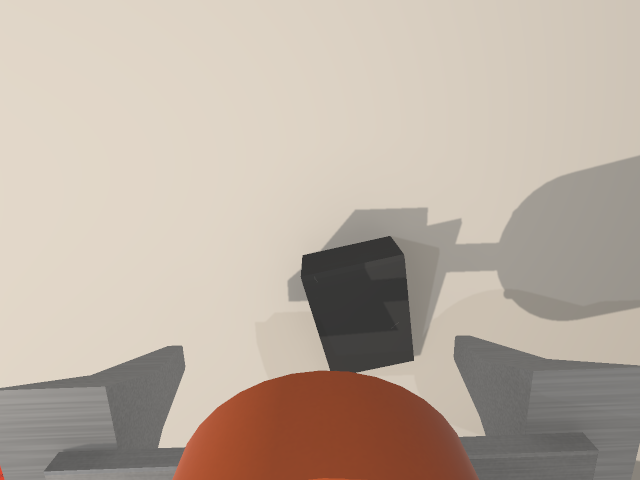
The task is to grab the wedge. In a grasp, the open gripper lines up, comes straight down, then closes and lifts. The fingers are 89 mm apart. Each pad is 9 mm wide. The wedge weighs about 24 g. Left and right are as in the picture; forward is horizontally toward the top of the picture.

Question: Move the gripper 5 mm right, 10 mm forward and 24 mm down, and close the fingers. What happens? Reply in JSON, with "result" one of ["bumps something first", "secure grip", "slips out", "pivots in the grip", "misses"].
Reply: {"result": "secure grip"}

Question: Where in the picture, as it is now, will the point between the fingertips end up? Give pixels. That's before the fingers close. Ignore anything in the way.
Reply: [331, 293]

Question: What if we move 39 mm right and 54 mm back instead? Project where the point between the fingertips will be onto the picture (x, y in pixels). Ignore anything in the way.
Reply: [424, 479]
